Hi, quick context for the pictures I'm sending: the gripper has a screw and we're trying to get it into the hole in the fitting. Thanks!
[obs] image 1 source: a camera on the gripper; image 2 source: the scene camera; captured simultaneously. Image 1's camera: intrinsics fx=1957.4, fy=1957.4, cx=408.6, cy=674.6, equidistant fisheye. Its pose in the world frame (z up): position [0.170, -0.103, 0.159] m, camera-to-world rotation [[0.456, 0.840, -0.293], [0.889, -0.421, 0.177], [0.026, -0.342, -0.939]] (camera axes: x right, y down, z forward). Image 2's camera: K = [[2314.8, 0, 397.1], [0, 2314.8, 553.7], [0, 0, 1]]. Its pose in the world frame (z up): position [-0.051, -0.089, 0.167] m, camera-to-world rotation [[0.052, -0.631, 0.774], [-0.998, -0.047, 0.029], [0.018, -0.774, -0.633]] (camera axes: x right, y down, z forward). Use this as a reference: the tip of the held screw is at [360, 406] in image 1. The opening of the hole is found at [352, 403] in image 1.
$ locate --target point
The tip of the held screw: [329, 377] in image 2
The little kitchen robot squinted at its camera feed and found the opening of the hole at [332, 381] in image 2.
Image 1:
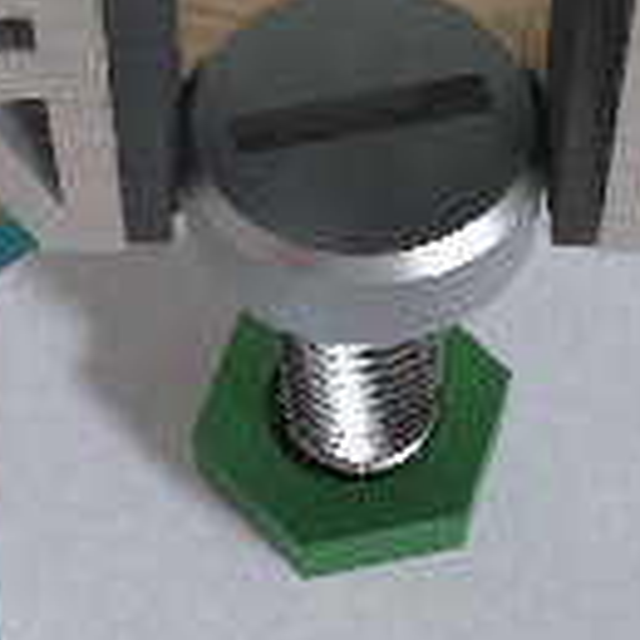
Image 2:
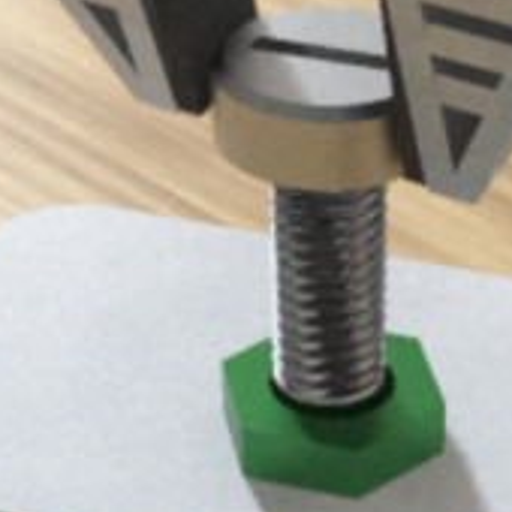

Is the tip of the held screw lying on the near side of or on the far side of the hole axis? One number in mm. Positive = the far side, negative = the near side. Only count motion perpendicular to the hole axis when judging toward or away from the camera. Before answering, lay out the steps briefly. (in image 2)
Image 2: lower end at [329, 377], hole at [332, 381]
Image 1: lower end at [360, 406], hole at [352, 403]
Let g be the gap along the axis, d the offset away from image 2's camera, and s the offset to the right in image 2
s ≈ -0.3 mm
In image 2 it looks 0.4 mm out along the axis: 0.82 g + 0.57 d = 0.4
In image 1 it looks -0.2 mm out along the axis: 0.47 g - 0.76 d - 0.45 s = -0.2
Solving: g = 0.1 mm, d = 0.5 mm
Answer: 0.5
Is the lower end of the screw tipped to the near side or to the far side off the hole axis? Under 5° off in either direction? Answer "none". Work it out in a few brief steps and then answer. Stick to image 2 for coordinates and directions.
Lower end at [329, 377]
30 mm back along its center line: [329, 70]
If it were straight, that would be at [329, 70]
The difference has a component of 0.0 px to the near side
At about 5.86 px/mm, that's 0.0 / 5.86 = 0.0 mm
Its upper end leans asin(0.0 / 30) = 0° that way
Answer: none
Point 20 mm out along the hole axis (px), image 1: [352, 233]
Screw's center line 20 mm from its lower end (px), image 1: [361, 236]
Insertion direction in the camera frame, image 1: [-0.03, 0.34, 0.94]
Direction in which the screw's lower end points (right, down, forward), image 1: [-0.03, 0.34, 0.94]
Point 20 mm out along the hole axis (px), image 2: [332, 184]
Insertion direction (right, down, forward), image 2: [-0.02, 0.77, 0.63]
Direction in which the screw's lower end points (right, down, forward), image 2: [-0.02, 0.77, 0.63]
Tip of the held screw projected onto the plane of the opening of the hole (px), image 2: [329, 378]
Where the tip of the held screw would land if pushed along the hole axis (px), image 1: [360, 407]
